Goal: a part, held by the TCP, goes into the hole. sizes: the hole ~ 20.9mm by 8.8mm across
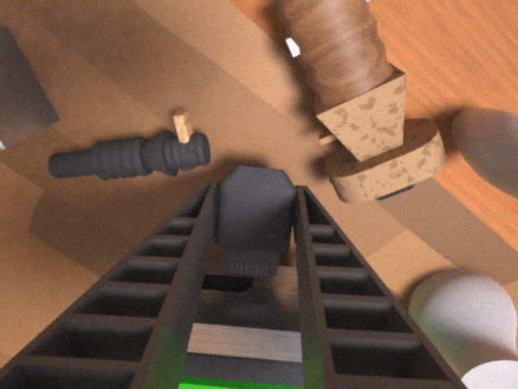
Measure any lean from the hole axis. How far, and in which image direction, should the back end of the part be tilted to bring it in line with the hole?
5.1° to the left
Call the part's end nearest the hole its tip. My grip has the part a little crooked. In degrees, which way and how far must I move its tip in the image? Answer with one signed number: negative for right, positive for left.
-5.1°
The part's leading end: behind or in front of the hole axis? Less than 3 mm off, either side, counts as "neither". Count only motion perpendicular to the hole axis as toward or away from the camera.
neither
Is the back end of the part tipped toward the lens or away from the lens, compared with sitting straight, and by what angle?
Away from the lens, 20.9°
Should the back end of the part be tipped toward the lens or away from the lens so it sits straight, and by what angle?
Toward the lens, 20.9°
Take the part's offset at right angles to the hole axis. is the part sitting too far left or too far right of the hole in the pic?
too far right
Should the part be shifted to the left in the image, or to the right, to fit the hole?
It should be shifted to the left.
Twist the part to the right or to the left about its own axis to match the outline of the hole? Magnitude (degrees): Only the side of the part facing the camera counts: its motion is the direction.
2.0° left
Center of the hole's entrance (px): [224, 283]
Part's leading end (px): [248, 272]
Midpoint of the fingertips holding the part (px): [256, 200]
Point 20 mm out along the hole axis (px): [224, 237]
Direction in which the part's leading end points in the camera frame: [-0.11, 0.99, 0.11]
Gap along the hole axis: 5.7 mm
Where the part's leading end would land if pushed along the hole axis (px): [248, 284]
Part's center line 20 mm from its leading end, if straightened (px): [250, 225]
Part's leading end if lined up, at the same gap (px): [224, 270]
